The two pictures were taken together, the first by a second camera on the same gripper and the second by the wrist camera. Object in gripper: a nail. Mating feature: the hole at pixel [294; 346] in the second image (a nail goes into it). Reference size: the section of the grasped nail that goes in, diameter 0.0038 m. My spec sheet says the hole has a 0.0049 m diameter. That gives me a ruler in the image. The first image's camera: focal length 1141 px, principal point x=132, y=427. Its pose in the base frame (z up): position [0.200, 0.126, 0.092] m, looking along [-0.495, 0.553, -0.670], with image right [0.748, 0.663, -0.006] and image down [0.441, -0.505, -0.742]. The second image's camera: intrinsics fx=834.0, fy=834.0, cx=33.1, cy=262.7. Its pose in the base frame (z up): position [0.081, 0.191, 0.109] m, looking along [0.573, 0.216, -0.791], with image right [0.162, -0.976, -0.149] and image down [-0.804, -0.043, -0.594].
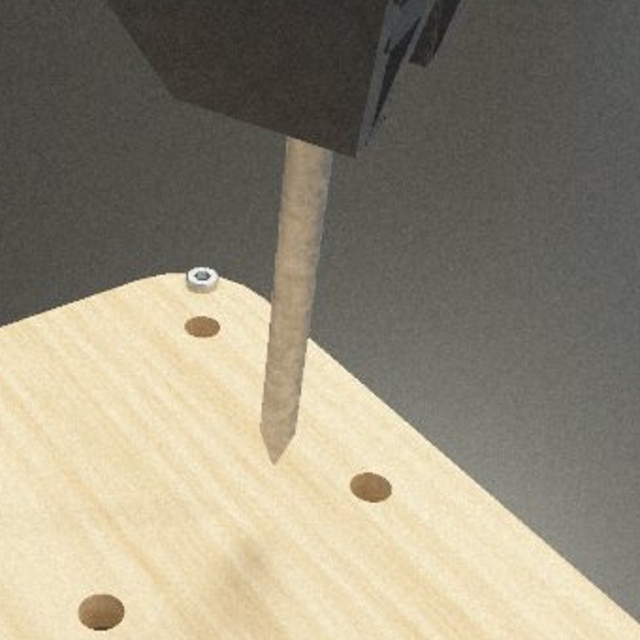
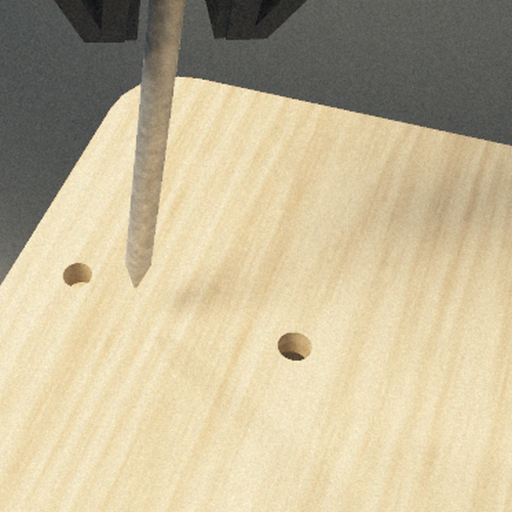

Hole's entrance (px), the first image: x=101, y=611
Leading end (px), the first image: x=274, y=462
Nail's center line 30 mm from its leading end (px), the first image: x=297, y=253
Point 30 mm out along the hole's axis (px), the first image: x=92, y=391
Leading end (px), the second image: x=135, y=286
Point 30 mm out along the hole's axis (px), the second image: x=319, y=216
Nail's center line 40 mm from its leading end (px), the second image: x=159, y=66
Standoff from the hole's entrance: 7.2 mm
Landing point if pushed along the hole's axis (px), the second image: x=137, y=313
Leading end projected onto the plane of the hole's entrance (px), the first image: x=269, y=508

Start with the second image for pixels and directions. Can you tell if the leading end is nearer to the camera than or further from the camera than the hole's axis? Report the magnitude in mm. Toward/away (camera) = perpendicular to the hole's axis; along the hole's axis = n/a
Further, 4.3 mm

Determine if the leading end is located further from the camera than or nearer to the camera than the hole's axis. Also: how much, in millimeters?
Further, 4.3 mm

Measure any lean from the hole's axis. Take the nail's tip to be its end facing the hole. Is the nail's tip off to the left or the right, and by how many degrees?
The left, 7°

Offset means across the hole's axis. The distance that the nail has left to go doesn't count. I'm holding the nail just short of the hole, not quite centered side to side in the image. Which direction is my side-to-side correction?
Rightward.

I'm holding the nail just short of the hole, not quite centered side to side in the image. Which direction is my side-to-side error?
Leftward.

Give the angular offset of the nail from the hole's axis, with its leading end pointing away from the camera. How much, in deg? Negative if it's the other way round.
-4

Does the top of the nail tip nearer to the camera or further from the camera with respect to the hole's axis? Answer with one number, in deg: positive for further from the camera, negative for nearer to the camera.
+4

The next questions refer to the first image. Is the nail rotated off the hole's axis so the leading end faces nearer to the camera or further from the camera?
Further

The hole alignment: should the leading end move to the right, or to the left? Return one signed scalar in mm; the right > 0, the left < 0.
-17.7

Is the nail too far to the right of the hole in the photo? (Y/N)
Y
